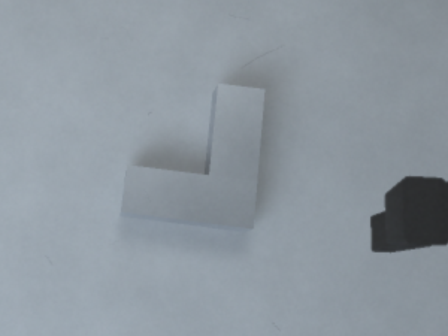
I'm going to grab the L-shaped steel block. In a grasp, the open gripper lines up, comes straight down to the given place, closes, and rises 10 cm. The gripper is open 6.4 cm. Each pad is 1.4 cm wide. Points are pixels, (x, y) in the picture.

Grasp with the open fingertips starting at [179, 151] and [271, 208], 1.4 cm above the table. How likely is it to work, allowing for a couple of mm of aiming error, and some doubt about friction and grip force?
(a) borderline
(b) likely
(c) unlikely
a
